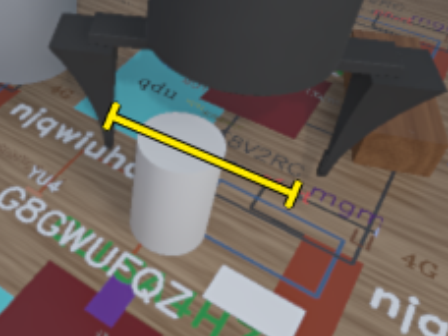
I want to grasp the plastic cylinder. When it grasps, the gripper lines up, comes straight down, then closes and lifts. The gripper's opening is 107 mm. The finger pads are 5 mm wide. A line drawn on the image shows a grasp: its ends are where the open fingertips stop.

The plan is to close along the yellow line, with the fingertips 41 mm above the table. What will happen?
It slips out as the fingers close.
